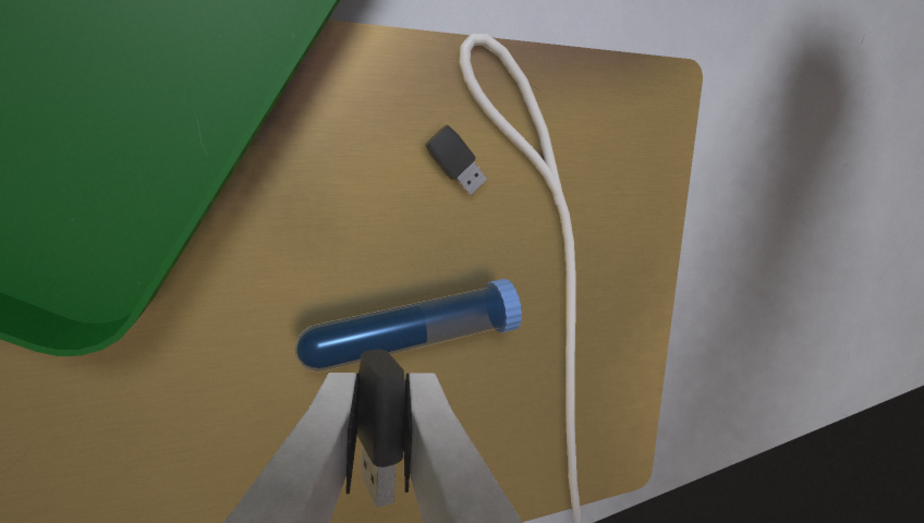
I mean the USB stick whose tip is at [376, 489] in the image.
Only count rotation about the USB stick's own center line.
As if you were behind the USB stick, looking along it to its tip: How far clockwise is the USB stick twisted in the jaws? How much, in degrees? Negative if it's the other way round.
-20.8
